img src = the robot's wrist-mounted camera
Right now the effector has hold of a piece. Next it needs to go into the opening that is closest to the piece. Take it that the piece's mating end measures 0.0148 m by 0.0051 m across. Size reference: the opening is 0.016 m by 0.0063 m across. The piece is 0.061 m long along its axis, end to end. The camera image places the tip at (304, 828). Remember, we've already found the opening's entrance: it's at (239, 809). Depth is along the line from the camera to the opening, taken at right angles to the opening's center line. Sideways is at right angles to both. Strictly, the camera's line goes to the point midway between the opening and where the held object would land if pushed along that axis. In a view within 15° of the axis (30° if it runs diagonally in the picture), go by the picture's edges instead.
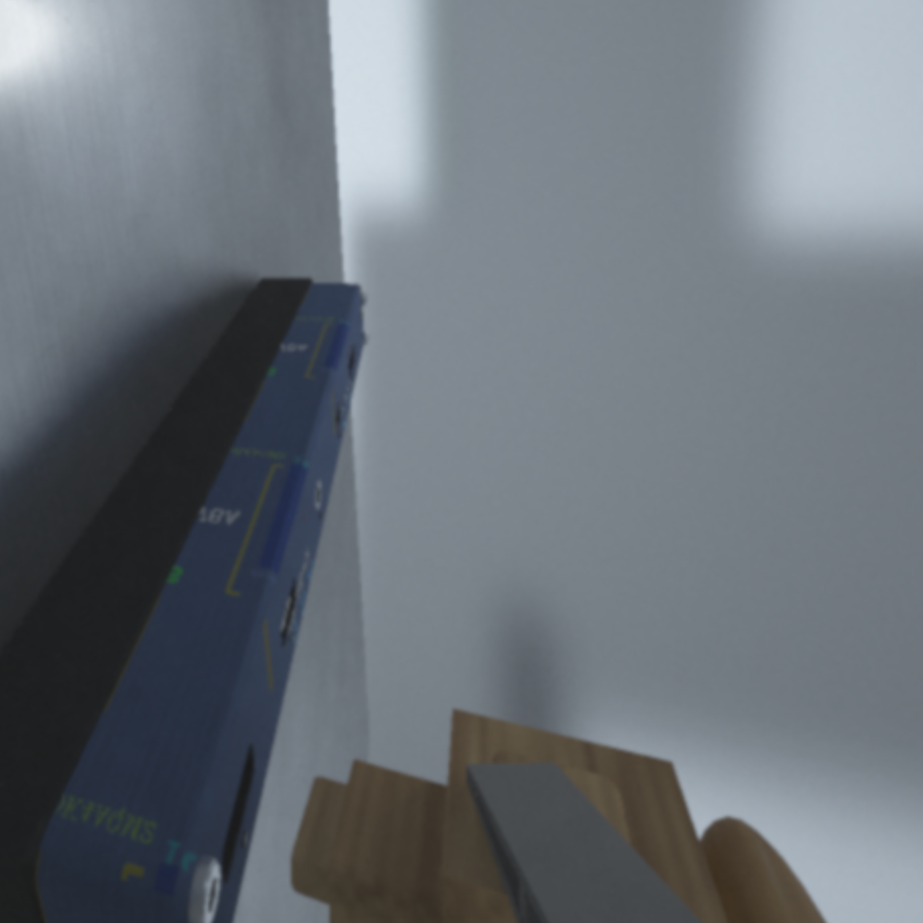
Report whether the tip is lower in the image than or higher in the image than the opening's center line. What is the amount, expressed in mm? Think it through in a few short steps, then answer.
Tip at (304, 828), opening at (239, 809)
Gap along the axis ≈ 9.9 mm
Pushed straight in, it lands at (239, 809)
Its miss has a component of 0.5 px down in the image
Scale that way ≈ 8.91 px/mm
Offset = 0.5 / 8.91 = 0.1 mm
=> Lower, 0.1 mm

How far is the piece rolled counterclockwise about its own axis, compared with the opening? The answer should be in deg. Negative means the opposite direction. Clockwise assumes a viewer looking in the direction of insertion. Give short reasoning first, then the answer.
Across its tip, its midline runs from (303, 811) to (305, 845)
Matched to the opening, that would run from (302, 816) to (306, 840)
So it's rolled about 16° clockwise
=> -16

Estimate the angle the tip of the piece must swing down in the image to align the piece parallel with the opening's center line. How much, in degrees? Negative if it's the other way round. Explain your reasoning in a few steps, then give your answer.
Tip at (304, 828)
20 mm back along its center line: (450, 878)
If it were straight, that would be at (450, 871)
The difference has a component of 6.7 px down in the image
At about 10.37 px/mm, that's 6.7 / 10.37 = 0.6 mm
Its back end leans asin(0.6 / 20) = 2° that way, so its tip points up in the image
=> +2

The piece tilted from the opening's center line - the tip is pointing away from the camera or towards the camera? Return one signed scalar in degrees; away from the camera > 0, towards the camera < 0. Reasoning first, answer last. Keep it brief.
If it were straight, the piece would be seen about 81° from end-on
It's seen about 78° from end-on
Its back end leans 81 - 78 = 3° towards the camera, so its tip points away from the camera
=> +3

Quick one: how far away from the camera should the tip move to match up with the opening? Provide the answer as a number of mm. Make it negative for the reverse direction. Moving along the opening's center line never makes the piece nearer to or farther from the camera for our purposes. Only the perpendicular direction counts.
0.0

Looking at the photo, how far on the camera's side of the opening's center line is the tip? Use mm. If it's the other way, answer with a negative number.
0.0
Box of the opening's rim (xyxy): [222, 745, 253, 882]
